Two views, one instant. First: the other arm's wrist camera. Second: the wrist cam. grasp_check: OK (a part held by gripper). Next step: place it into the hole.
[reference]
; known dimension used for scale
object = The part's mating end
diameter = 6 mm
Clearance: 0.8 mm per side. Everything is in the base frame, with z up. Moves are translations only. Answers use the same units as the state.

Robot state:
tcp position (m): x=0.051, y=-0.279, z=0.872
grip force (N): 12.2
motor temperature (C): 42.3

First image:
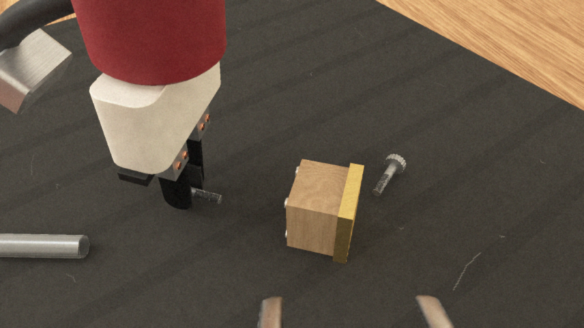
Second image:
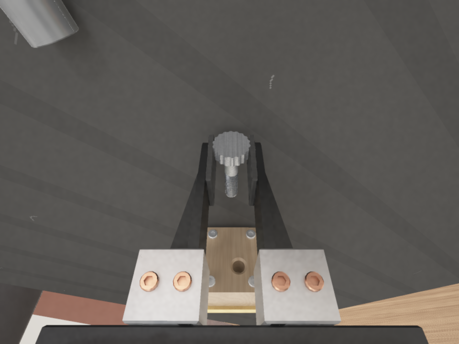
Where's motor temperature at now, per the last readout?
42.3 C
